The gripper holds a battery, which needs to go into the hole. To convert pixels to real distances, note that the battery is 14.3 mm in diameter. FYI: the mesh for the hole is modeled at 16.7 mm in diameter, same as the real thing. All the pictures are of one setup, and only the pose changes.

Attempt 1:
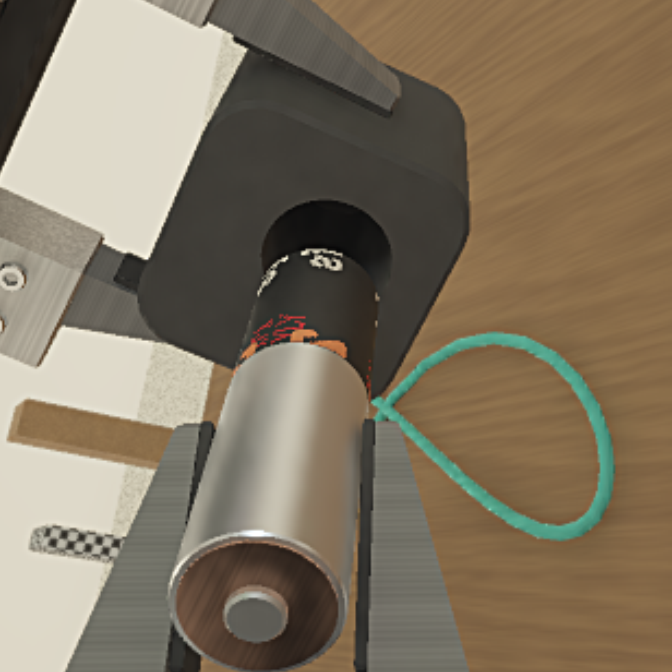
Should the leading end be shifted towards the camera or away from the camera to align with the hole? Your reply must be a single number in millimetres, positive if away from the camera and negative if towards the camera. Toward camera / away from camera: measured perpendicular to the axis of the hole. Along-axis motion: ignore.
0.0
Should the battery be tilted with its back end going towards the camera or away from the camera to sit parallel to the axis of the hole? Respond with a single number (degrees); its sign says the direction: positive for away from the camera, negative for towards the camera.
0
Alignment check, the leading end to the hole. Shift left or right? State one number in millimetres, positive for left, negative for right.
0.0
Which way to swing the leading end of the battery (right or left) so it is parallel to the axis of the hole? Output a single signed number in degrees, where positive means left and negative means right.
0
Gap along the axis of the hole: 11.1 mm

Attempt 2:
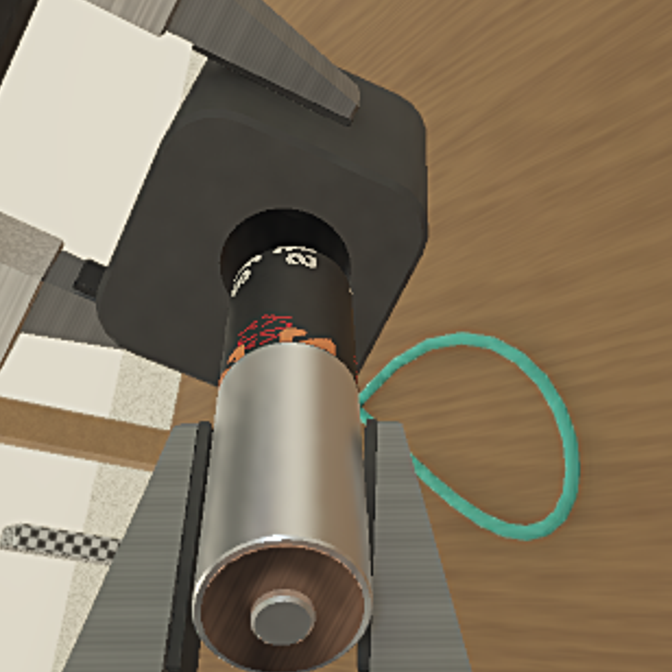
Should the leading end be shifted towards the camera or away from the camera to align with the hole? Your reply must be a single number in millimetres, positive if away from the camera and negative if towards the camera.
2.1
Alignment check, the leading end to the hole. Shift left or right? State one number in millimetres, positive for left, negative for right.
1.5
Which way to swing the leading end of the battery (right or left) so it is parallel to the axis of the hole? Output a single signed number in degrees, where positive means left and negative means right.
-5
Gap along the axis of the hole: 11.6 mm

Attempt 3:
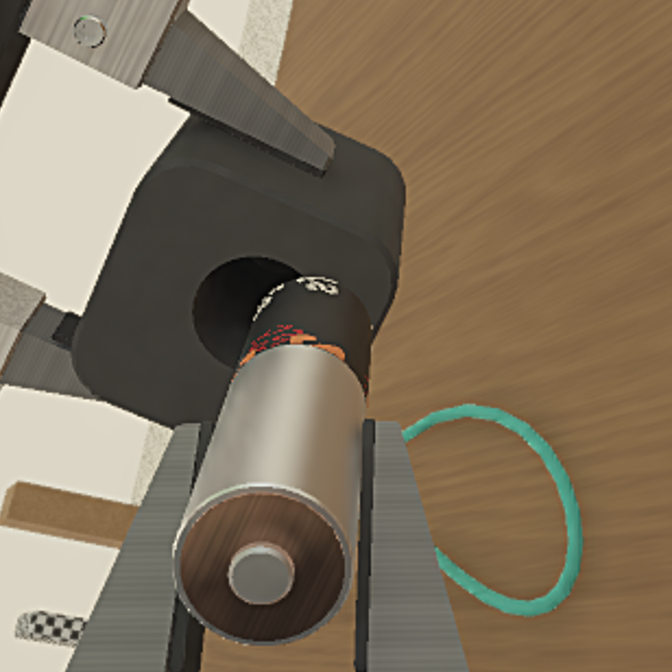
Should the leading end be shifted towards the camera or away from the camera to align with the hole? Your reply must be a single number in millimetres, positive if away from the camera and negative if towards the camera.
5.4
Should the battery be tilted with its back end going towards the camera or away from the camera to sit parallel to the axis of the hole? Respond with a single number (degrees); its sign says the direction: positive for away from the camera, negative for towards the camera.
5
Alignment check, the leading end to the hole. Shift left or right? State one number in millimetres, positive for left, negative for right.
7.2
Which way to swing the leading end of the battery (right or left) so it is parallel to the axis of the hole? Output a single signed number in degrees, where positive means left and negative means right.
0
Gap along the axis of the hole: 11.1 mm

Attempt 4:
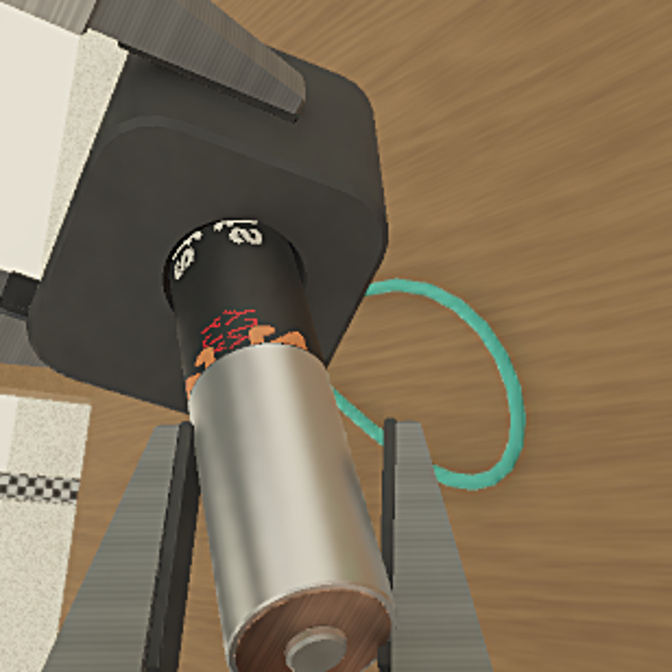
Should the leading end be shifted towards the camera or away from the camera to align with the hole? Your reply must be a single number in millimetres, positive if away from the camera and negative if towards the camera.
2.7
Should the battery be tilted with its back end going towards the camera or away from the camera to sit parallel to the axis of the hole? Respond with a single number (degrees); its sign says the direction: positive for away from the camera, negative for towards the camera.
-6
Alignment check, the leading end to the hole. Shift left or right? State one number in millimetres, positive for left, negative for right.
-0.5
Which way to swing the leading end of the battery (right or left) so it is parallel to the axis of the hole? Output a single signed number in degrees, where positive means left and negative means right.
-11
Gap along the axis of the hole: 1.6 mm

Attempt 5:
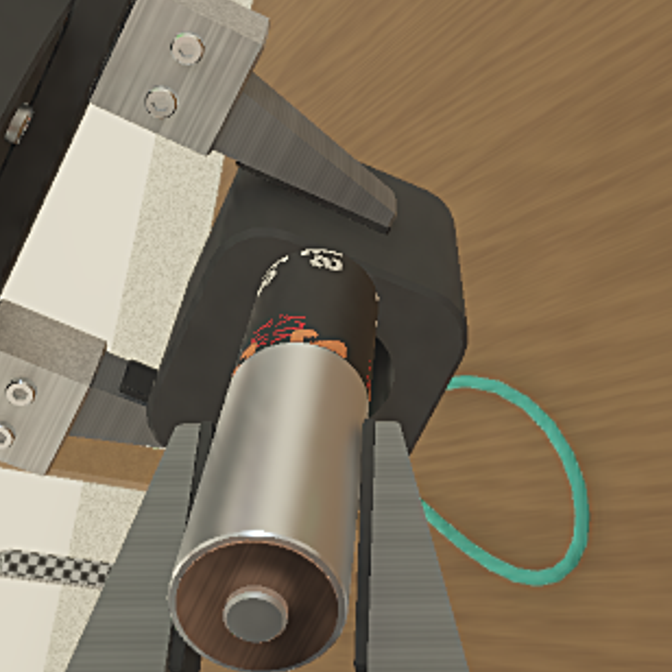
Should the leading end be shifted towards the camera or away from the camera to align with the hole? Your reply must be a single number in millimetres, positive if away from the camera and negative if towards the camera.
16.7
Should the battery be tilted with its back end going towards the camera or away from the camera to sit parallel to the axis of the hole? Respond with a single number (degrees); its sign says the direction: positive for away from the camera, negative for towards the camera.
0
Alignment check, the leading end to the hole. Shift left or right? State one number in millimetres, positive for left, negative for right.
-2.4
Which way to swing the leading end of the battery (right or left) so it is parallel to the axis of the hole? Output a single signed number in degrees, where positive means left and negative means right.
2
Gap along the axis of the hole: 11.2 mm

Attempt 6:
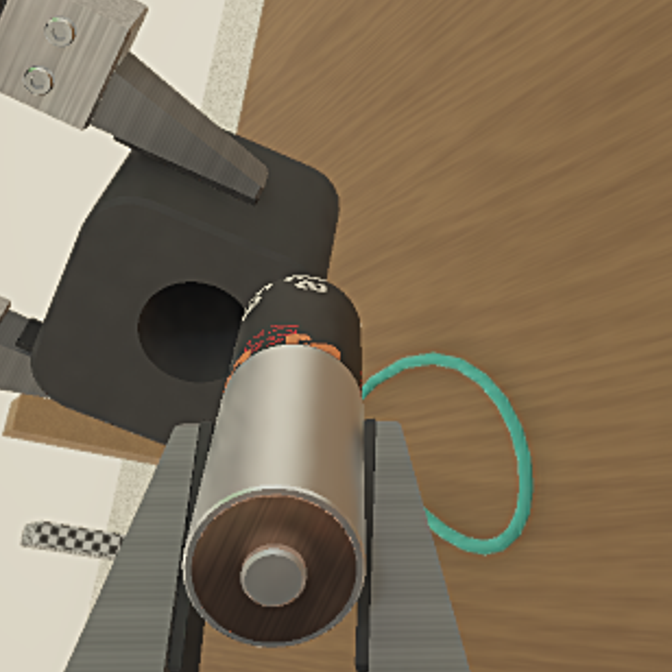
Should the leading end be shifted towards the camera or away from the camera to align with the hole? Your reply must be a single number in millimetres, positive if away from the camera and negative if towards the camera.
20.4
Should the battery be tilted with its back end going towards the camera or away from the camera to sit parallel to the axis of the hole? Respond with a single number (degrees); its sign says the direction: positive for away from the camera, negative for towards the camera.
10
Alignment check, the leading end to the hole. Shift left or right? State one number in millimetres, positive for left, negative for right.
13.1
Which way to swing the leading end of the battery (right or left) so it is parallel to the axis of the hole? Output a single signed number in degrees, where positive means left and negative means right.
-1
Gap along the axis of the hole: 25.7 mm

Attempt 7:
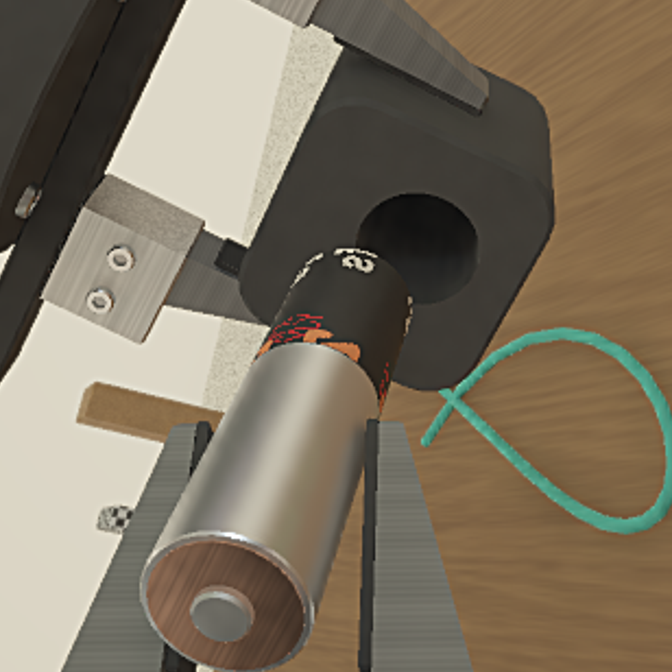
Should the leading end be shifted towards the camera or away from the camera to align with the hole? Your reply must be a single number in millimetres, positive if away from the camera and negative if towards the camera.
1.5
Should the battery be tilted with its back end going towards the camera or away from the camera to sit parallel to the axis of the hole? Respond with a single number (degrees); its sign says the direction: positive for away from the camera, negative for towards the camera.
-1
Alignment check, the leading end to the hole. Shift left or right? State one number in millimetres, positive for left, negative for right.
-6.6
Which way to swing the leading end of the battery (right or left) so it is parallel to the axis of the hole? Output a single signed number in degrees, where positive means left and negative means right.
4
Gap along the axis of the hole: 19.8 mm

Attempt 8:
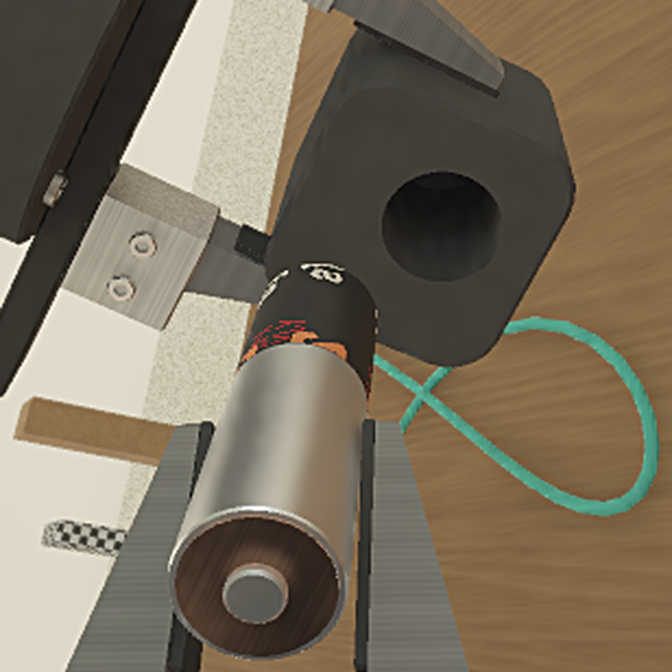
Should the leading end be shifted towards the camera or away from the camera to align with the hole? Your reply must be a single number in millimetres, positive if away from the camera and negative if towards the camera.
-2.2
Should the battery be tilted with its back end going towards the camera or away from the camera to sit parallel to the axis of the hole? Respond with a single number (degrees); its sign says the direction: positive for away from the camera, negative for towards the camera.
5
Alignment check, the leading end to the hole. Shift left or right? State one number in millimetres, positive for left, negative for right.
-14.6
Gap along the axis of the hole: 23.9 mm
